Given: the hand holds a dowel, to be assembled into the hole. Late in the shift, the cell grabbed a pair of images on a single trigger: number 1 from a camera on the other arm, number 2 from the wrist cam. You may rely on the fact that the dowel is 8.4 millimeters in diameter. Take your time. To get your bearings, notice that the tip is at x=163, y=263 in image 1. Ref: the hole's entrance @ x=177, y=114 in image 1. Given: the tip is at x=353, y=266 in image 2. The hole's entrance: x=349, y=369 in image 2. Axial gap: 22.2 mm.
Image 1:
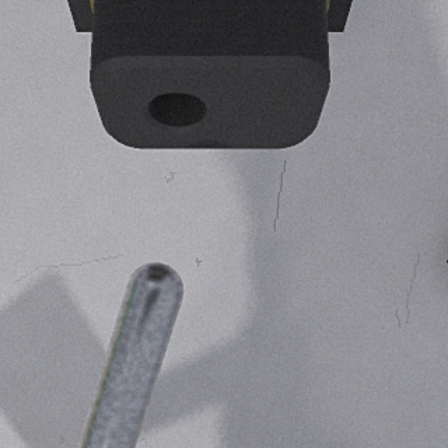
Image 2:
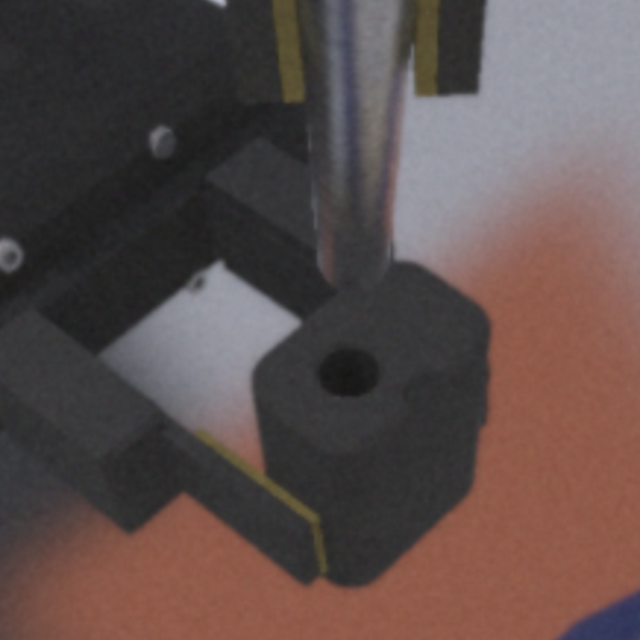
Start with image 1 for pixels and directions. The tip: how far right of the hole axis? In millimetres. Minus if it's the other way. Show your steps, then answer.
Tip at x=163, y=263, hole at x=177, y=114
Gap along the axis ≈ 22.2 mm
Pushed straight in, it lands at x=166, y=127
Its miss has a component of 11.0 px left
Scale that way ≈ 6.62 px/mm
Offset = 11.0 / 6.62 = 1.7 mm
Final answer: -1.7

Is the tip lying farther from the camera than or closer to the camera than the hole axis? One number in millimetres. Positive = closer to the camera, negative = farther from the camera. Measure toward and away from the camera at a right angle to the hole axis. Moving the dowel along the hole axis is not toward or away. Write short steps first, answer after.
Image 1: tip at x=163, y=263, hole at x=177, y=114
Image 2: tip at x=353, y=266, hole at x=349, y=369
Let g be the gap along the axis, d the offset away from image 1's camera, and s the offset to the right in image 1
s ≈ -1.7 mm
In image 1 it looks 20.4 mm out along the axis: 0.83 g + 0.56 d + 0.01 s = 20.4
In image 2 it looks 11.6 mm out along the axis: 0.65 g - 0.58 d + 0.49 s = 11.6
Solving: g = 22.2 mm, d = 3.5 mm
Final answer: -3.5

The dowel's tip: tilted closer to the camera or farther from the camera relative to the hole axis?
closer

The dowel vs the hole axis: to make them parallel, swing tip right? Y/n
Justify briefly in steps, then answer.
Tip at x=163, y=263
20 mm back along its center line: x=124, y=390
If it were straight, that would be at x=161, y=401
The difference has a component of 39.3 px left
At about 6.95 px/mm, that's 39.3 / 6.95 = 5.7 mm
Its rear end leans asin(5.7 / 20) = 17° that way, so its tip points right
Final answer: no
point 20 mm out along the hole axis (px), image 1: x=175, y=240
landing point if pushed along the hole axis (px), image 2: x=357, y=391
